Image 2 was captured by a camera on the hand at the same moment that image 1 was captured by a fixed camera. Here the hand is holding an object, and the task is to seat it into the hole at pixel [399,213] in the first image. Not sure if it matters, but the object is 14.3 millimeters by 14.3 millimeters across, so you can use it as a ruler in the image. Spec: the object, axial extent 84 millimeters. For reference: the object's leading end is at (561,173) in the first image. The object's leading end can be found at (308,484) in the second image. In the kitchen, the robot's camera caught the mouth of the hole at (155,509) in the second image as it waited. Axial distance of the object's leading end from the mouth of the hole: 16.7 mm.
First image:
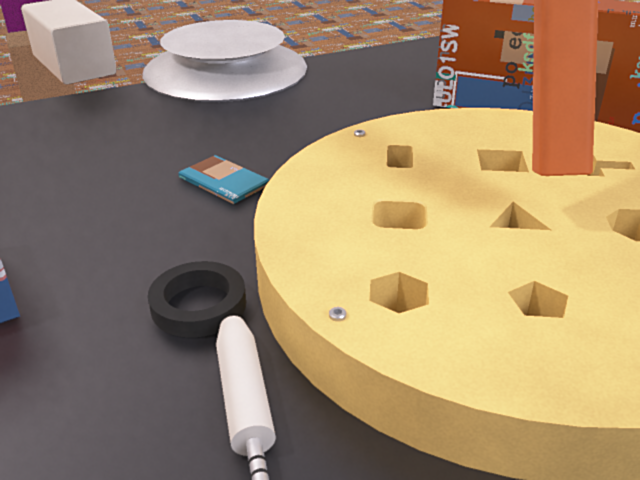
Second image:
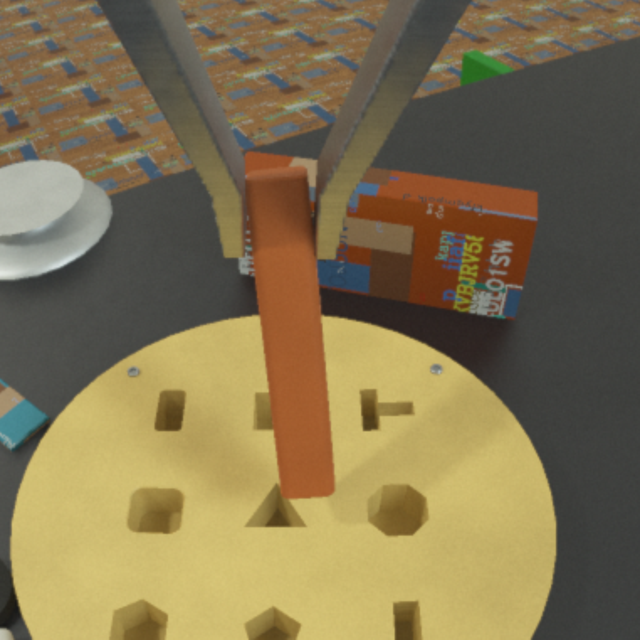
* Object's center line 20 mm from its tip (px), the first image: (563,100)
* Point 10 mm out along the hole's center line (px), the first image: (401,184)
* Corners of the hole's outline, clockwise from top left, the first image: (374,199), (425,201), (426,229), (372,226)
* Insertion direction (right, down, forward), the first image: [0.01, 0.83, 0.56]
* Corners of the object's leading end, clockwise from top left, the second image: (284,472), (332,469), (333,496), (283,499)
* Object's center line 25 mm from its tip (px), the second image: (300,403)
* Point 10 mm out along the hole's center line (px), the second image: (150,491)
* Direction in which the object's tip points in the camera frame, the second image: [0.11, 0.96, 0.25]
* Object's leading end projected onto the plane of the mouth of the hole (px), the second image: (308,515)
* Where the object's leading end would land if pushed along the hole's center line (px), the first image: (550,222)
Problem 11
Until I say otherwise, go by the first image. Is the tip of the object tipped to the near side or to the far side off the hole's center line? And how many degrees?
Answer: 22 degrees to the near side
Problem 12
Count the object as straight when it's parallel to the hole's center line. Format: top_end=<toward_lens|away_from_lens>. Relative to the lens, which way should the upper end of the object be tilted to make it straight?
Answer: top_end=toward_lens
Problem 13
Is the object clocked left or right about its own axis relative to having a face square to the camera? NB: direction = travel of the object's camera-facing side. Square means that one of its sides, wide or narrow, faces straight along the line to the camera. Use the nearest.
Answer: Right
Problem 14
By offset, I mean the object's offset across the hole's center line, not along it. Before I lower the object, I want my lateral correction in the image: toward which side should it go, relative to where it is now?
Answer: The left.
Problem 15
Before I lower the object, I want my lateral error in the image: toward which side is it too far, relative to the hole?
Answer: The right.
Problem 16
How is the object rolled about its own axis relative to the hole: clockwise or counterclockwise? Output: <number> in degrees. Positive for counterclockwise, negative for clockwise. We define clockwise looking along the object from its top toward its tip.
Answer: 0
